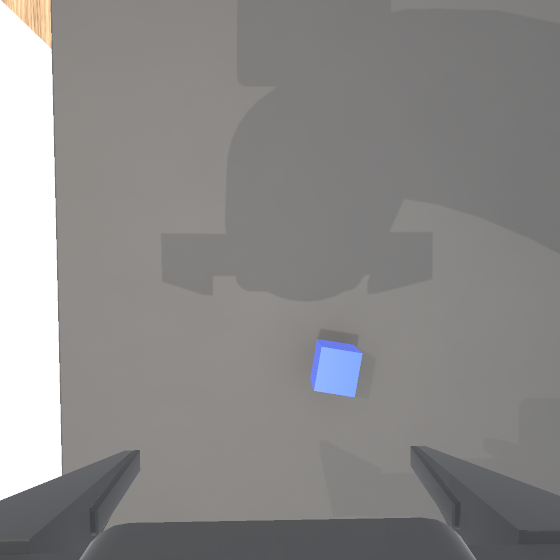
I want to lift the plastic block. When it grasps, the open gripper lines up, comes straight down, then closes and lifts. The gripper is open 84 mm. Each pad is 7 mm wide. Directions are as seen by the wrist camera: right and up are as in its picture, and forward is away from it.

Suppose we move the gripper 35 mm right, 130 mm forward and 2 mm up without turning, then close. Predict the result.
It's held firmly, and lifts cleanly.

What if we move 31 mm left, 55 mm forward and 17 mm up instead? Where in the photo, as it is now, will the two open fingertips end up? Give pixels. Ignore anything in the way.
(117, 365) and (302, 362)

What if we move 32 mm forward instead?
(170, 421) and (382, 418)
